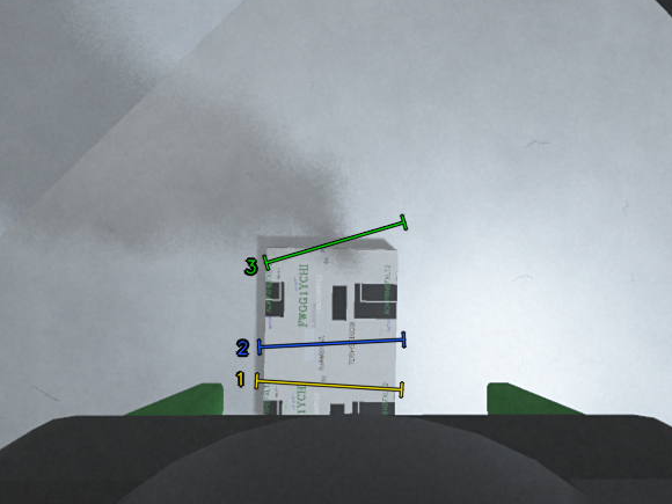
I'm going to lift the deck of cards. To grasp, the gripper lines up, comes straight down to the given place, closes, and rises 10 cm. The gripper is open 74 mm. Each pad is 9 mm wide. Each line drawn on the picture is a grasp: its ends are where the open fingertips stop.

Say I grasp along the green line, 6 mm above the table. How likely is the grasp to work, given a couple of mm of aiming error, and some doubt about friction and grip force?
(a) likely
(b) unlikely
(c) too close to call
b
